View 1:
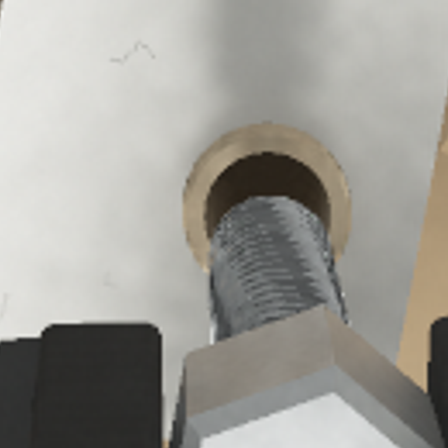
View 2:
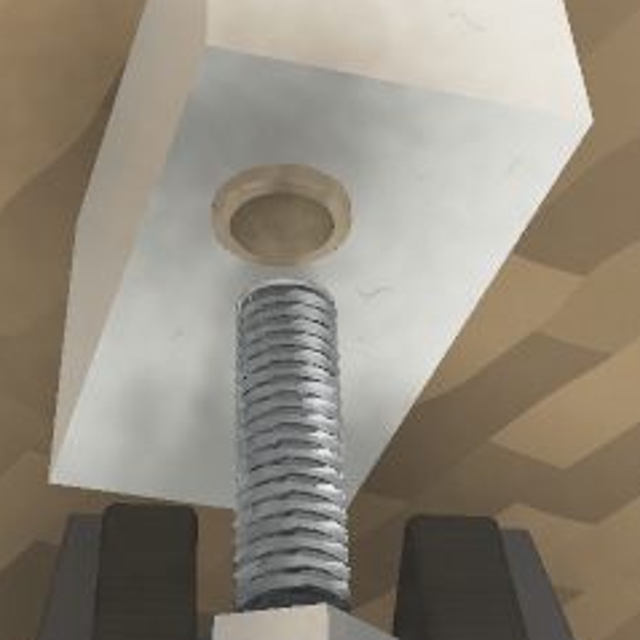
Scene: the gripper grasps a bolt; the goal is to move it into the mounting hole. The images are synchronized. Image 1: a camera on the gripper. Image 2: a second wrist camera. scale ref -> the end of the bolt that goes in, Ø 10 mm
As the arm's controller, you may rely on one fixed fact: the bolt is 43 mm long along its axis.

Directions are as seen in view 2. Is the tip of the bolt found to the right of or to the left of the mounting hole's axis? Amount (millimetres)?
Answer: Right, 0.2 mm
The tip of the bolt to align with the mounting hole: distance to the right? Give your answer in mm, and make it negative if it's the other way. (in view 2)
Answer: -0.2
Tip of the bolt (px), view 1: [269, 254]
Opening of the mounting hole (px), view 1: [267, 215]
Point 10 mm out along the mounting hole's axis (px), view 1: [272, 258]
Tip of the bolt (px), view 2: [286, 304]
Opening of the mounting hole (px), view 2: [281, 226]
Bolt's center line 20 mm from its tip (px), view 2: [290, 497]
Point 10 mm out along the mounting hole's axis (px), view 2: [284, 308]
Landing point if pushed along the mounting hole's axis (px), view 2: [283, 227]
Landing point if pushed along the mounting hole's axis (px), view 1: [264, 214]
